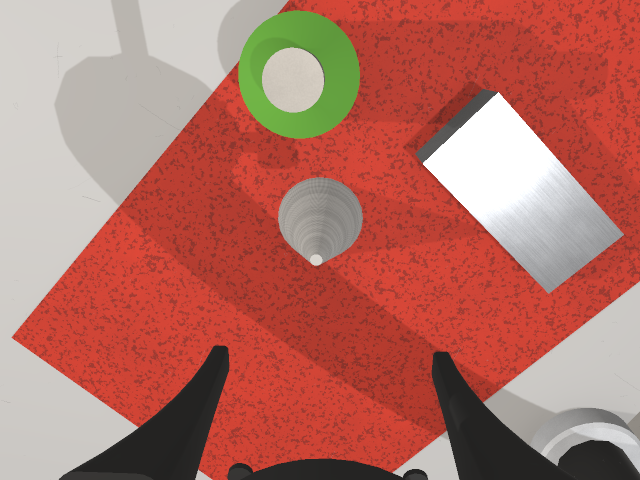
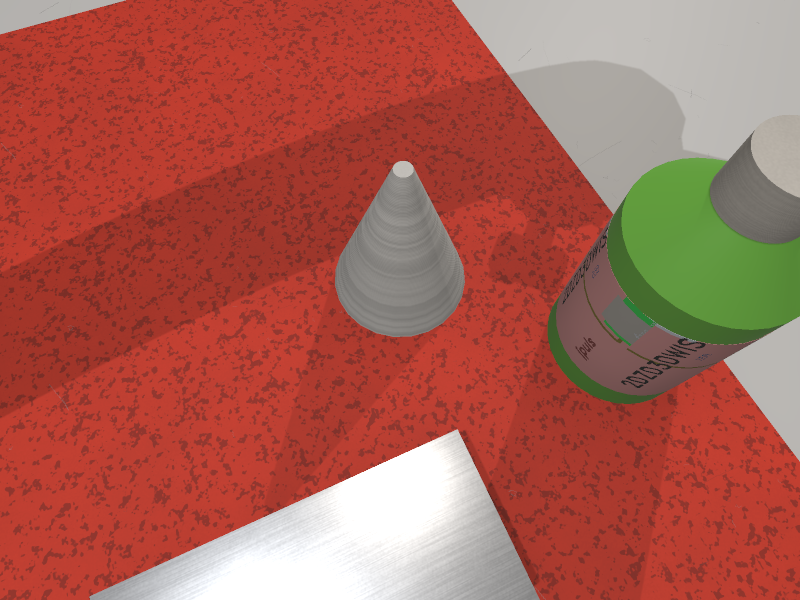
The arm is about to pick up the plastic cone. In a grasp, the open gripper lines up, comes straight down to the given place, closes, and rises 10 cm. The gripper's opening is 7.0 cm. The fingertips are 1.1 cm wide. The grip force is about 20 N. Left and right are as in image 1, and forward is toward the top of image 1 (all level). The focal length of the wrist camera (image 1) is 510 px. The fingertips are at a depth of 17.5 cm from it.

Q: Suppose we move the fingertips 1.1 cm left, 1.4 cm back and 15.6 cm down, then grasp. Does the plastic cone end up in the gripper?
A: Yes

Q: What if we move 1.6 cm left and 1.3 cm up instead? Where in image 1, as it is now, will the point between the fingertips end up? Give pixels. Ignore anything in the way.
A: (281, 383)

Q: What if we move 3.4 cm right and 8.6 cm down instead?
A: (400, 264)

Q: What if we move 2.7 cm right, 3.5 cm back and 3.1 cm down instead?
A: (394, 391)
